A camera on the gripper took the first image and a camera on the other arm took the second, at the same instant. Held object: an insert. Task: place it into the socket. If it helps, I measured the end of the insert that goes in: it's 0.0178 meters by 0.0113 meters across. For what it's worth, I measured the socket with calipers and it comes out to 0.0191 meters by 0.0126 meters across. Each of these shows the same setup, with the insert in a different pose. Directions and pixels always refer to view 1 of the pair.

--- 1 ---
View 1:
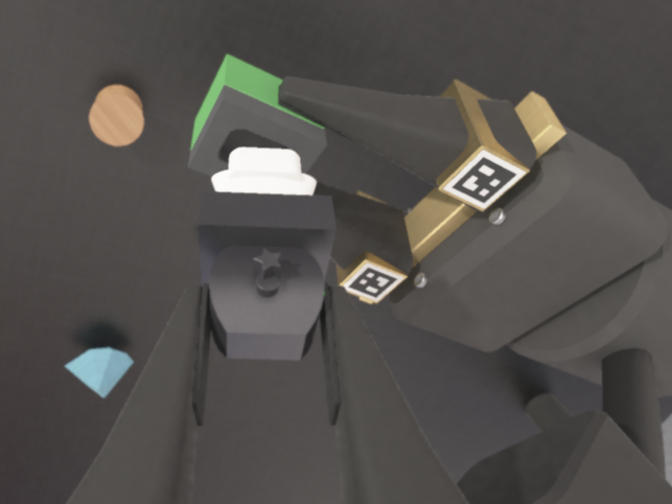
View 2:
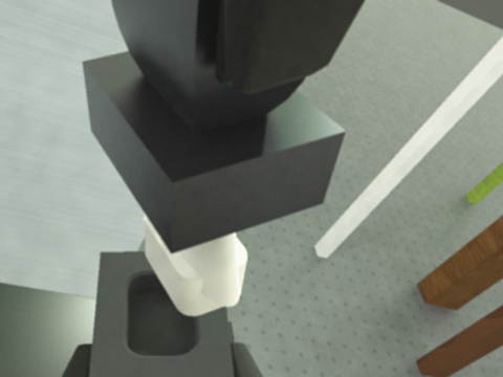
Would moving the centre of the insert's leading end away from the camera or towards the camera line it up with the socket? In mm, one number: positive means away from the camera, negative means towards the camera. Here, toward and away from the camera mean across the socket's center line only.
+4.7
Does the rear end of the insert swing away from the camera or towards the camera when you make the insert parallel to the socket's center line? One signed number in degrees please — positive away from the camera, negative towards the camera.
0
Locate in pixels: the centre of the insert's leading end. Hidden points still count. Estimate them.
(264, 165)
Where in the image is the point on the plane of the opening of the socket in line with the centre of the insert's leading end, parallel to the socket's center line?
(264, 142)

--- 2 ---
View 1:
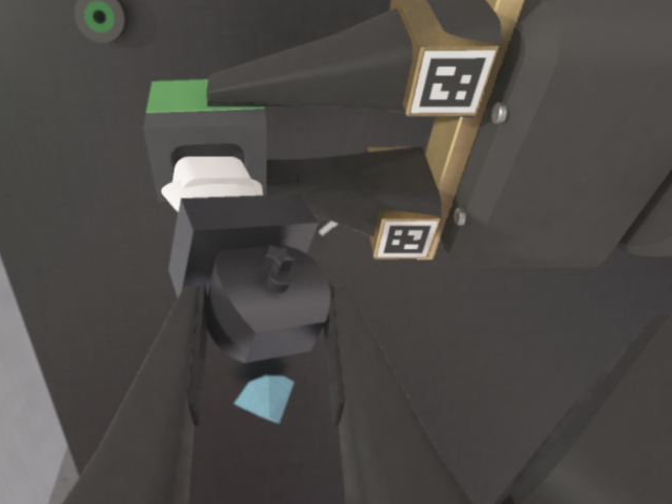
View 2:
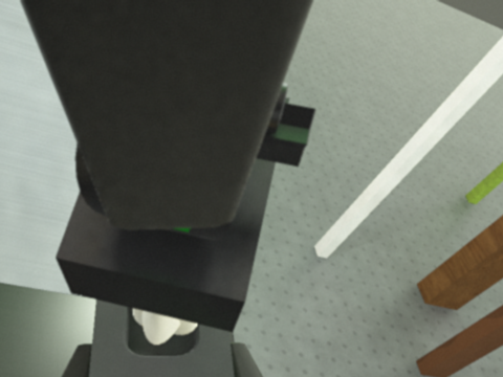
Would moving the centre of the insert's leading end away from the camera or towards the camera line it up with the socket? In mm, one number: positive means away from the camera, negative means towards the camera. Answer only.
+2.3
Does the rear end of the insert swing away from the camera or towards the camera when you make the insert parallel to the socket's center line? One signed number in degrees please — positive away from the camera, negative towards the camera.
+2
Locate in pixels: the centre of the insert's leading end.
(206, 174)
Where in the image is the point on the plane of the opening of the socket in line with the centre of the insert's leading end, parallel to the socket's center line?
(207, 158)

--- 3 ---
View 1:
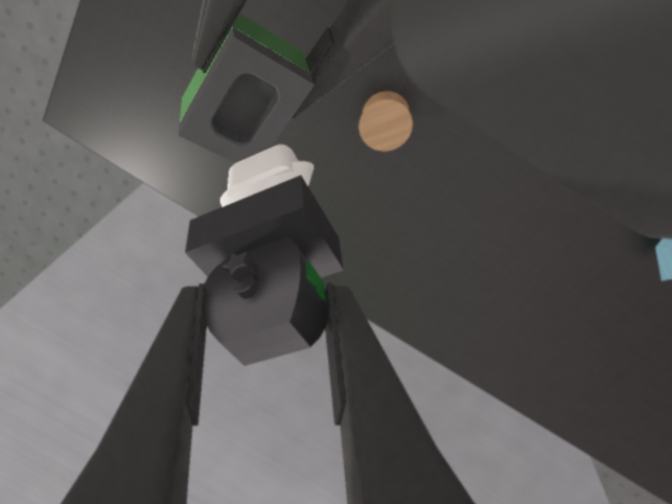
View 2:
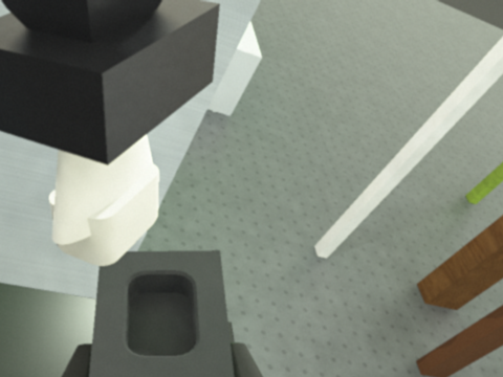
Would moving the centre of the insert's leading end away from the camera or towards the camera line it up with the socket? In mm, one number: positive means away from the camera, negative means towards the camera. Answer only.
-9.5
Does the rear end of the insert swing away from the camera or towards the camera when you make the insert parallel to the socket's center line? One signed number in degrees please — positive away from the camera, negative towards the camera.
-4
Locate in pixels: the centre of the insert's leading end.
(265, 169)
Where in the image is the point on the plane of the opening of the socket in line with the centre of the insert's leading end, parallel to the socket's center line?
(261, 140)

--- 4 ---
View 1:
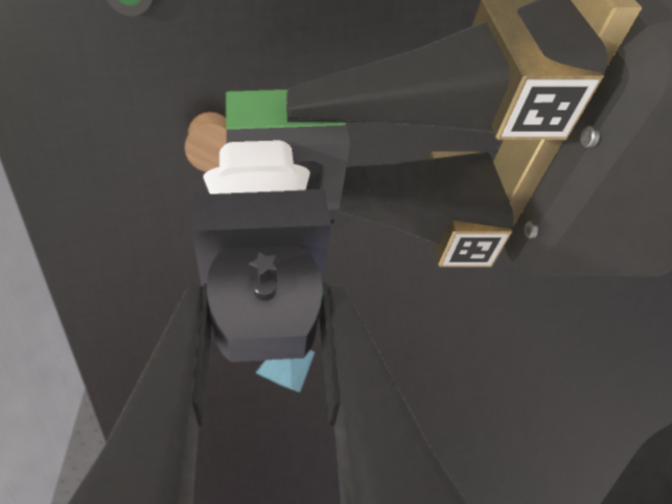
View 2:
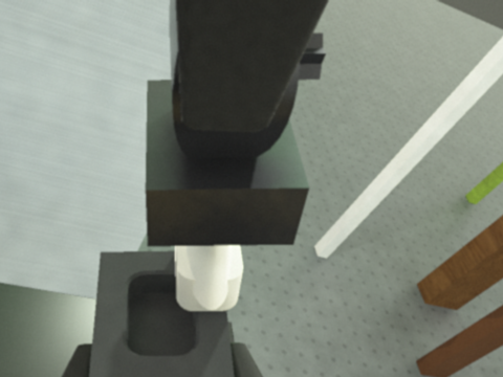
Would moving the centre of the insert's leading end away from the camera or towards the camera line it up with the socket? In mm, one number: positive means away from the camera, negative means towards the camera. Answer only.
+9.2
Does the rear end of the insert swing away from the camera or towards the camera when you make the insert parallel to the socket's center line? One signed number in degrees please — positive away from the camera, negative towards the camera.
0
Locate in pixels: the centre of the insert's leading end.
(255, 158)
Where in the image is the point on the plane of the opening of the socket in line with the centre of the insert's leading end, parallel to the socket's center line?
(255, 157)

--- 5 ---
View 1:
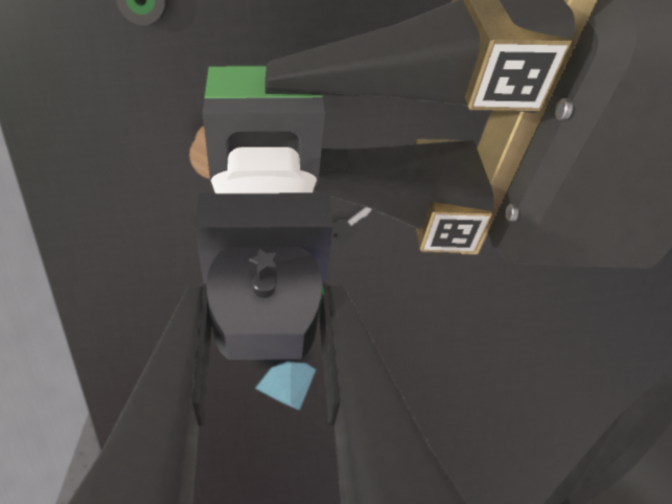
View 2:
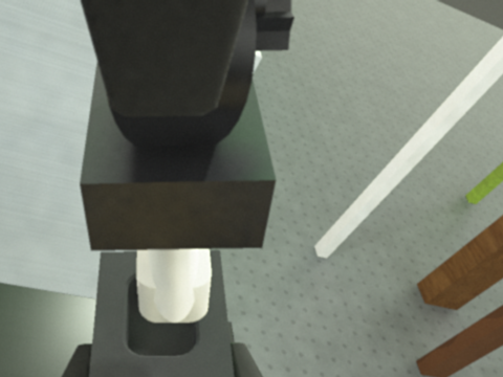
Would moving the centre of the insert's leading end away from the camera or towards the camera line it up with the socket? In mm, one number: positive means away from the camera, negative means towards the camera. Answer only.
+2.1
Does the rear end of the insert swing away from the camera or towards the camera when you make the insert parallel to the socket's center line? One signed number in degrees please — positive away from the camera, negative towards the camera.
0
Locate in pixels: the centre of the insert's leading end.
(263, 164)
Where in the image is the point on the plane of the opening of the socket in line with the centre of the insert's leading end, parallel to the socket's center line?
(263, 146)

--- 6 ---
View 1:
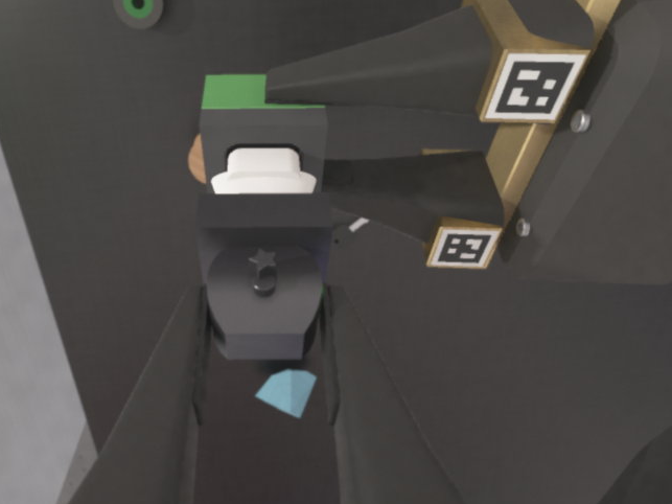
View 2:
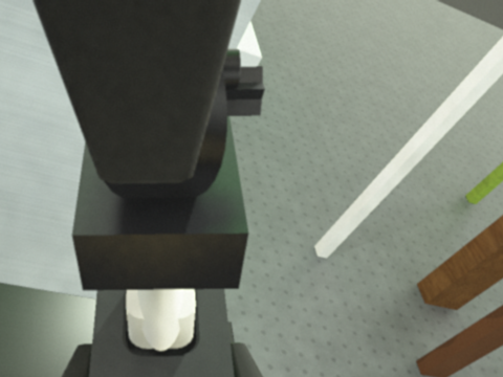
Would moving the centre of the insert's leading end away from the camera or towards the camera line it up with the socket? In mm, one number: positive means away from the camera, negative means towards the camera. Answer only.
0.0
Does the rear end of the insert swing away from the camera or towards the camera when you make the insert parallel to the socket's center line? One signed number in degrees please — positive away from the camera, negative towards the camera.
0
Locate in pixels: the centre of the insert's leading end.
(263, 165)
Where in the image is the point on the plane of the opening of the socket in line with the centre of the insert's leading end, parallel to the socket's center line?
(263, 165)
